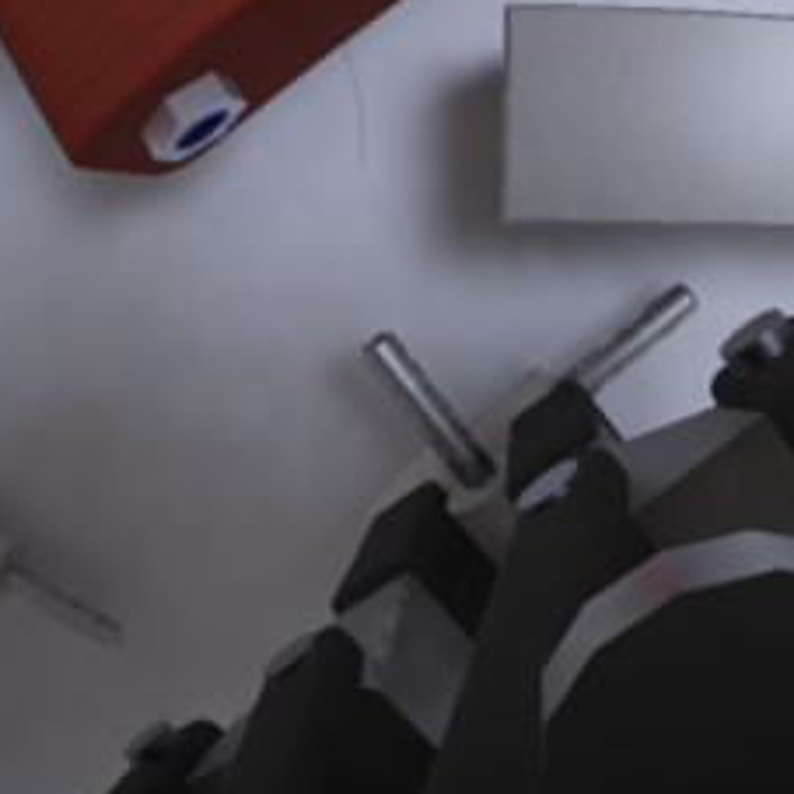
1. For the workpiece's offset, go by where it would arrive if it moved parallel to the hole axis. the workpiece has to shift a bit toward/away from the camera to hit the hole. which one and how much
toward, 2.8 mm
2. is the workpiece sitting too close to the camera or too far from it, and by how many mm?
too far from the camera, 2.8 mm
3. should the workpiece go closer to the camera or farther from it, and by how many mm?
closer to the camera, 2.8 mm
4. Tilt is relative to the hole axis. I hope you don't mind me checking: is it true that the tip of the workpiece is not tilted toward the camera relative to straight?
No
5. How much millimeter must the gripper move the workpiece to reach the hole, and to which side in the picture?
1.6 mm to the left
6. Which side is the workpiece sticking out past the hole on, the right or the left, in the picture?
right
